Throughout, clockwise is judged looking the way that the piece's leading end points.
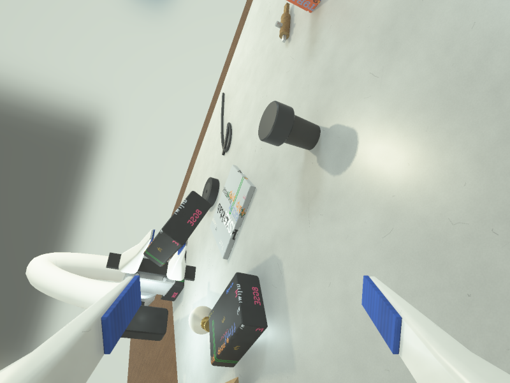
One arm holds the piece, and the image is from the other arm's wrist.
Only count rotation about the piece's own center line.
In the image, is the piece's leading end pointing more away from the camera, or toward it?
Toward
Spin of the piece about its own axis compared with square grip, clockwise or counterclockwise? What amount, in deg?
26° counterclockwise
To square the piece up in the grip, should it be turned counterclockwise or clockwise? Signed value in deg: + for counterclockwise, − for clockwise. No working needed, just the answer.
-26
